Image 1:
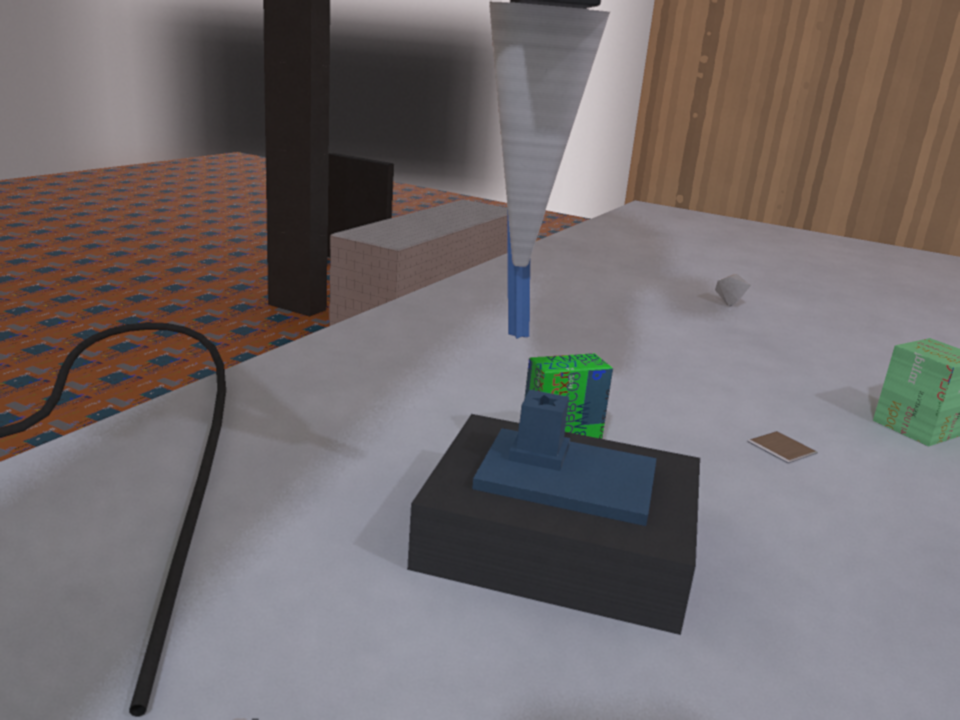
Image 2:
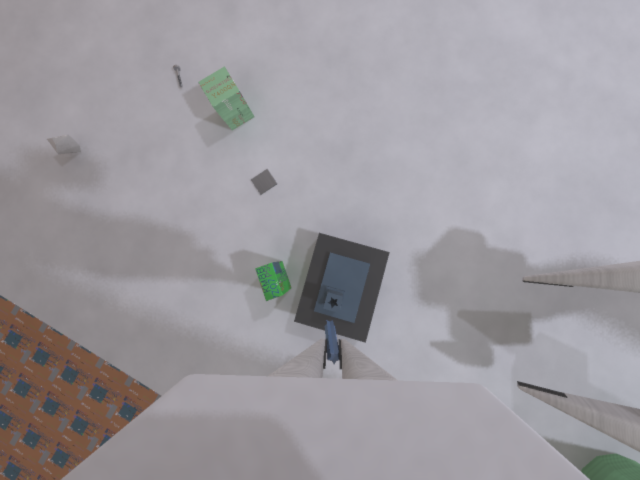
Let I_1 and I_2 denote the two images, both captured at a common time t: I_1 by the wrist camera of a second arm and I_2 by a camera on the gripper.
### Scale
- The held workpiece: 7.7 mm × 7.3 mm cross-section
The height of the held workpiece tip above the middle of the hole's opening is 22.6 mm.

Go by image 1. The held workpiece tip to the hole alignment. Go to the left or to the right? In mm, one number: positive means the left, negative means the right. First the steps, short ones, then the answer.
Tip at (519, 335), hole at (545, 400)
Gap along the axis ≈ 22.6 mm
Pushed straight in, it lands at (513, 395)
Its miss has a component of 33.0 px to the left
Scale that way ≈ 2.87 px/mm
Offset = 33.0 / 2.87 = 11.5 mm
So: -11.5

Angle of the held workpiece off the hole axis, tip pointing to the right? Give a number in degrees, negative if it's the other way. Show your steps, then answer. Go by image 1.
Tip at (519, 335)
20 mm back along its center line: (519, 279)
If it were straight, that would be at (525, 278)
The difference has a component of 5.4 px to the left
At about 3.03 px/mm, that's 5.4 / 3.03 = 1.8 mm
Its back end leans asin(1.8 / 20) = 5° that way, so its tip points to the right
So: 5

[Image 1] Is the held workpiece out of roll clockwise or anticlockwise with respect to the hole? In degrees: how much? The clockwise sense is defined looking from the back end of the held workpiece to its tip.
15° anticlockwise

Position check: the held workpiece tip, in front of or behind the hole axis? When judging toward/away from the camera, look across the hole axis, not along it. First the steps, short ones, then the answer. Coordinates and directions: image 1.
Image 1: tip at (519, 335), hole at (545, 400)
Image 2: tip at (329, 324), hole at (333, 302)
Let g be the gap along the axis, d the offset away from image 1's camera, and s the offset to the right in image 1
s ≈ -11.5 mm
In image 1 it looks 21.1 mm out along the axis: 0.91 g + 0.41 d + 0.01 s = 21.1
In image 2 it looks -2.3 mm across the axis (right is positive): -1.0 d + 0.09 s = -2.3
Solving: g = 22.7 mm, d = 1.3 mm
So: Behind

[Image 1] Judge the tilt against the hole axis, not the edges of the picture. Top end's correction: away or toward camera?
away
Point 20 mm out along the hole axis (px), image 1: (552, 347)
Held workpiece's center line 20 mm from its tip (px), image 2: (331, 336)
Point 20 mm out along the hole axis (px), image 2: (333, 308)
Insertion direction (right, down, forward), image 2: [0.03, 0.06, 1.00]
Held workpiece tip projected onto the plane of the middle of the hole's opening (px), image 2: (330, 315)
